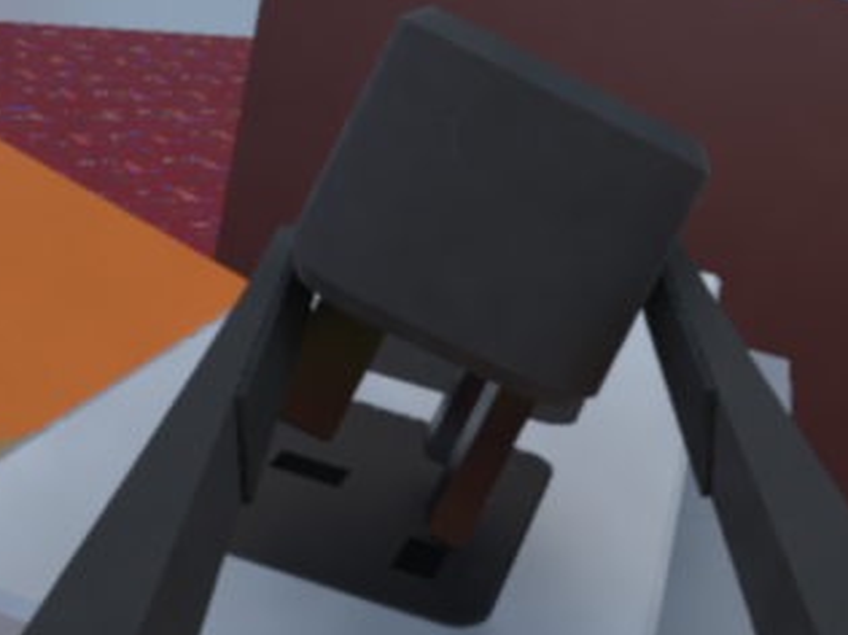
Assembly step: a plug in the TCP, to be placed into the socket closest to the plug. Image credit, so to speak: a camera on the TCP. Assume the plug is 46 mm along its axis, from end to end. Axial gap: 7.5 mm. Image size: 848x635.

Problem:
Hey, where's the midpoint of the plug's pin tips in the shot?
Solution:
x=360, y=452
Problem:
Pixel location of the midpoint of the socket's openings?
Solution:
x=370, y=487
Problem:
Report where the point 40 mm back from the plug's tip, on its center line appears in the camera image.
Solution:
x=528, y=123
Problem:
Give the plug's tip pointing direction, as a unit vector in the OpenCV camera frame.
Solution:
[-0.45, 0.89, 0.02]
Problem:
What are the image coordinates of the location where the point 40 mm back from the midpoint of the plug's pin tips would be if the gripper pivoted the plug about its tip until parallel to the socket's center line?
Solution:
x=433, y=95
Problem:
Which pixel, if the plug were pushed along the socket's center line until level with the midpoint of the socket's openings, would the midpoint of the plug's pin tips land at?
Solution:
x=346, y=516
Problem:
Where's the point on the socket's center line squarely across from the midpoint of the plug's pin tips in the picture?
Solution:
x=383, y=426
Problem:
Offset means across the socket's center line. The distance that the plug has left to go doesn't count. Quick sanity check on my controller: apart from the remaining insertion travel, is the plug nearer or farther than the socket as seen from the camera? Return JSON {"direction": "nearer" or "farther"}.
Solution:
{"direction": "nearer"}
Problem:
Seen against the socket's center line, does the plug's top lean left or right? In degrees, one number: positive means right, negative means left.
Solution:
15
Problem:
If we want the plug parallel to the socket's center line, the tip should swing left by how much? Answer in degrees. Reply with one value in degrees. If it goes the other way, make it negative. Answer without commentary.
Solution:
-15
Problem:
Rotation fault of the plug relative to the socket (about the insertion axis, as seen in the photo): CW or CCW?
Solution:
CCW
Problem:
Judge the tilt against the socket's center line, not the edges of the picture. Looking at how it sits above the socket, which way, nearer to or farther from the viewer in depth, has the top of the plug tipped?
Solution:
Away from the viewer
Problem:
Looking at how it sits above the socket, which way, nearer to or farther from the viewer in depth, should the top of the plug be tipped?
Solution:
Toward the viewer
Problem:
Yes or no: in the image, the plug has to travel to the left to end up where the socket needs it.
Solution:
No
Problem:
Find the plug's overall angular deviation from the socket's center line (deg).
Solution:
17°
